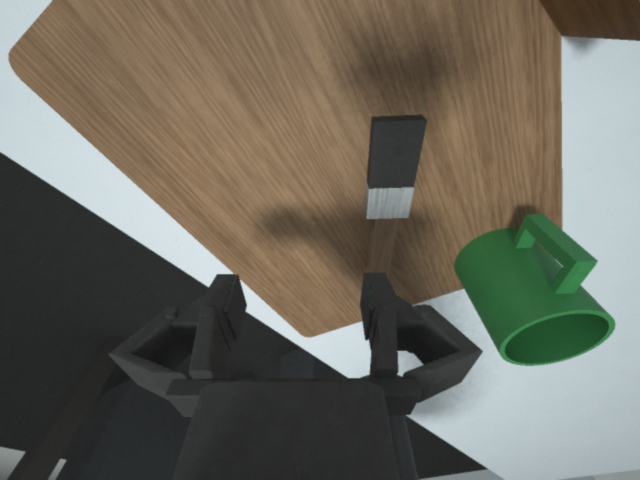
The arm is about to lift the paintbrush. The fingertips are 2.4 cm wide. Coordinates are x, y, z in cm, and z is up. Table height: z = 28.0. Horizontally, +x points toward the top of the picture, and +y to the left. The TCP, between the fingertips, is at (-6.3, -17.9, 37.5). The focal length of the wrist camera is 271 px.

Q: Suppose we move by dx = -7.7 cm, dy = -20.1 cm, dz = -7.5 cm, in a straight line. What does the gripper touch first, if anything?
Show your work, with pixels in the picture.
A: Path of the gripper's tip: (302, 289) to (532, 282)
Height above the table: 9.5 cm to 2.0 cm
After 10.0 cm, a finger hits the mug at (527, 322).
Answer: The mug
